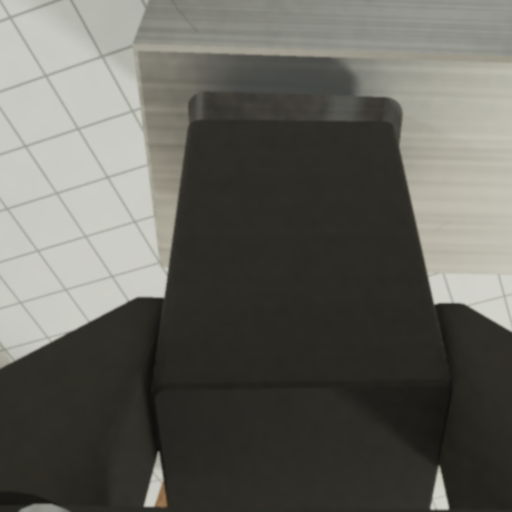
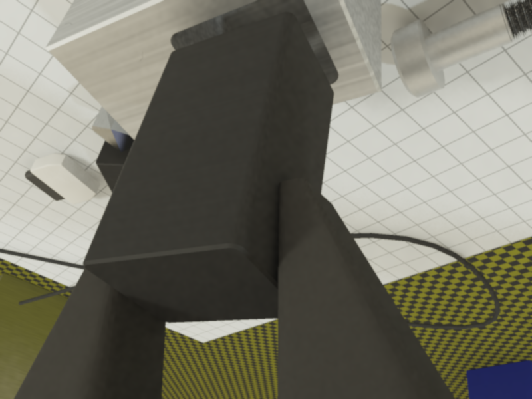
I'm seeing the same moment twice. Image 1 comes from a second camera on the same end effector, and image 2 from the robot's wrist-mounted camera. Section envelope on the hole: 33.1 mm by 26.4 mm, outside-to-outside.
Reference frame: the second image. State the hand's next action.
It's lined up and straight, so guide it straight in.
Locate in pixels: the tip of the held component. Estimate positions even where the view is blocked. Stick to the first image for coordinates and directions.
(291, 188)
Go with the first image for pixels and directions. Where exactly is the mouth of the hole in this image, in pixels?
(295, 168)
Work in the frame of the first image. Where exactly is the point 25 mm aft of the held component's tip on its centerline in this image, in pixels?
(295, 291)
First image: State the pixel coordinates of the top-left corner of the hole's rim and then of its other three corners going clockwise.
(186, 90), (404, 97), (390, 236), (198, 232)
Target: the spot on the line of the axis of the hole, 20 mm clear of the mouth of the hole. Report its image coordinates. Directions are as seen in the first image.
(292, 243)
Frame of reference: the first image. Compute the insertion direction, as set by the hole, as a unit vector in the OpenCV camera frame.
[-0.02, -0.67, 0.74]
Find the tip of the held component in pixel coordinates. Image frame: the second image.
(253, 74)
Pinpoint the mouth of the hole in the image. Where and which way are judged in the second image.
(255, 59)
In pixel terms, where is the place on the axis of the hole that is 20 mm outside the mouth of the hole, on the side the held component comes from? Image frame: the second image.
(241, 120)
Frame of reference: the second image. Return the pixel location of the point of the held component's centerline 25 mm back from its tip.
(230, 158)
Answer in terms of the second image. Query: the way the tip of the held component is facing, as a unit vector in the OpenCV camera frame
[0.16, -0.81, 0.56]
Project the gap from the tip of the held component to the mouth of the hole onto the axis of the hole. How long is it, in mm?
5.6 mm
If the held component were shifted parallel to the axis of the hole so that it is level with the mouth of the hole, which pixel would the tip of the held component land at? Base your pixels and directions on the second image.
(256, 58)
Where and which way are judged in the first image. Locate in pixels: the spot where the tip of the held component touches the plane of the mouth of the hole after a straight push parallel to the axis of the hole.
(292, 169)
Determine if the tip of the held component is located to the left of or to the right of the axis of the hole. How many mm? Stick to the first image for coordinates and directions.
0.4 mm left
